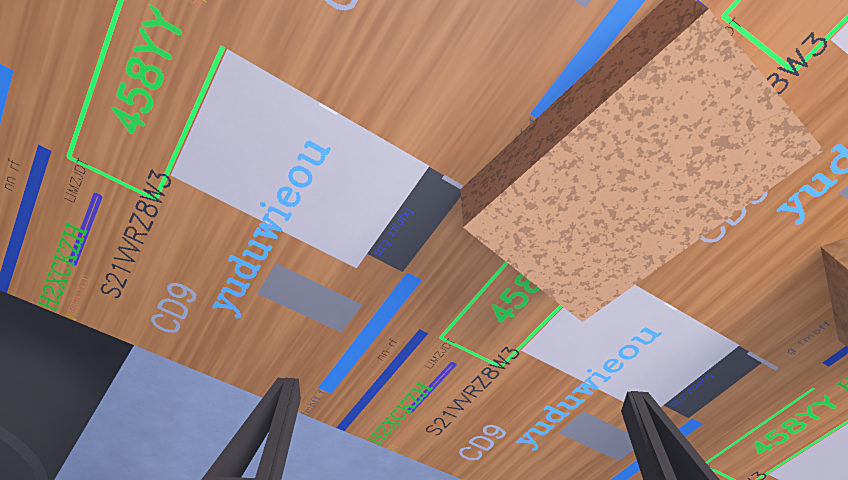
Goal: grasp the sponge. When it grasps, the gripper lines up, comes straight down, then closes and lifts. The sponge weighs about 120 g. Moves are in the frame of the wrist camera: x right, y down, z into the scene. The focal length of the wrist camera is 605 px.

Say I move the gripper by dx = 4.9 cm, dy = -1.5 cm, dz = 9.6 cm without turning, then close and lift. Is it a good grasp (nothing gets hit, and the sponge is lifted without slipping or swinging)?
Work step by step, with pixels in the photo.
Open fingertips: [490, 282] and [672, 289]
Their height above the table: 2.0 cm
Way in: clear.
The fingers overlap it by 0.6 cm from their tips.
They meet a corner or a slope.
That's too steep for friction to hold.
Answer: No.

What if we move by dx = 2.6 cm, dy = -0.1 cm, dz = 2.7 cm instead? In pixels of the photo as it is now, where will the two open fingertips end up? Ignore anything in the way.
[427, 358] and [693, 368]

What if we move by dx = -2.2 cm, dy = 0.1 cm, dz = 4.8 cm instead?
[255, 349] and [488, 359]

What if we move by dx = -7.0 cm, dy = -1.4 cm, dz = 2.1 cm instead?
[23, 309] and [302, 320]
